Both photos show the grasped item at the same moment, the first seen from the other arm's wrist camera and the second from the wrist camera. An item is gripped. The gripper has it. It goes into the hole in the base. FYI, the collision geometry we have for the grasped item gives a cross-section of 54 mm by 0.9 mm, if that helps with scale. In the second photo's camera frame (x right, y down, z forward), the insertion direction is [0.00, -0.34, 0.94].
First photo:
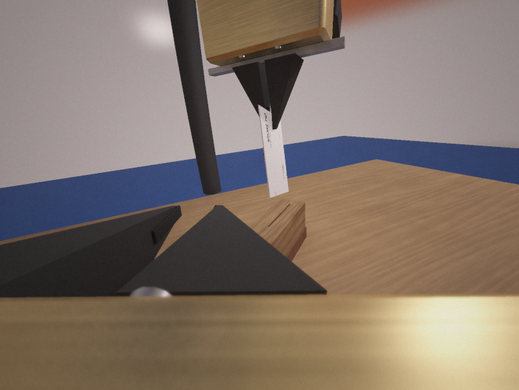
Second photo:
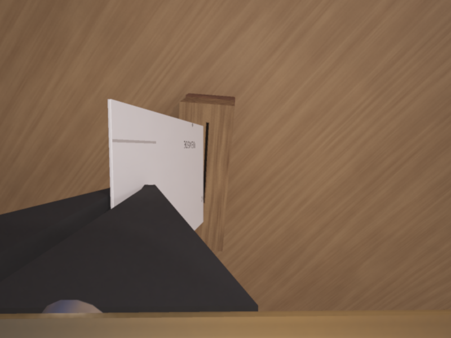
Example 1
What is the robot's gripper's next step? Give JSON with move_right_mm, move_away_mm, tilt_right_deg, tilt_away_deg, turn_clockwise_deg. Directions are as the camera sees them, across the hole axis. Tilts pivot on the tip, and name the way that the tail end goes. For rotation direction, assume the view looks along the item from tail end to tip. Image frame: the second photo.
{"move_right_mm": 0.2, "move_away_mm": 2.1, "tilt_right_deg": 14, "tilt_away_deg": 12, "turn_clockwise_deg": 5}
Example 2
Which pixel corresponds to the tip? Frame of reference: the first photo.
(280, 194)
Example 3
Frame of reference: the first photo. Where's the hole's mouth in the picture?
(280, 214)
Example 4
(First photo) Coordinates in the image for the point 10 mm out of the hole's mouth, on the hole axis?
(279, 205)
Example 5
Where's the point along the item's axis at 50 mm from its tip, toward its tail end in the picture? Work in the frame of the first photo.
(274, 147)
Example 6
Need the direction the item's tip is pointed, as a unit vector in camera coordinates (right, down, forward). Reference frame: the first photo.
[0.13, 0.99, 0.07]
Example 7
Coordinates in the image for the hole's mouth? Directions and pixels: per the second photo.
(205, 165)
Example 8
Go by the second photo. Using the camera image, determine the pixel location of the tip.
(202, 174)
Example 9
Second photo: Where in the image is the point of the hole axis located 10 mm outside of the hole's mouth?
(203, 170)
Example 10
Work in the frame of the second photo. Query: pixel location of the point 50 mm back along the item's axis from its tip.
(167, 187)
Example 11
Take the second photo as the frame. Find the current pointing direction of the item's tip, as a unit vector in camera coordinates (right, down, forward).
[0.18, -0.08, 0.98]
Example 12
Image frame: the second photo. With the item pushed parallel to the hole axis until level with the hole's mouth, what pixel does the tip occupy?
(205, 162)
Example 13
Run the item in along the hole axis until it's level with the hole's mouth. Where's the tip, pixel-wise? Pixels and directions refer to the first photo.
(281, 213)
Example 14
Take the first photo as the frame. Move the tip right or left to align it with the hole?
Left
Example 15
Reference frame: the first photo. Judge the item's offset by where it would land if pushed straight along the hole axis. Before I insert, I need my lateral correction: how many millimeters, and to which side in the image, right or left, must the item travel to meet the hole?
1 mm, left
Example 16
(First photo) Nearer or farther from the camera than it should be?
farther
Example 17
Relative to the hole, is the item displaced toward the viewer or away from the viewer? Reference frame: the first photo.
Away from the viewer
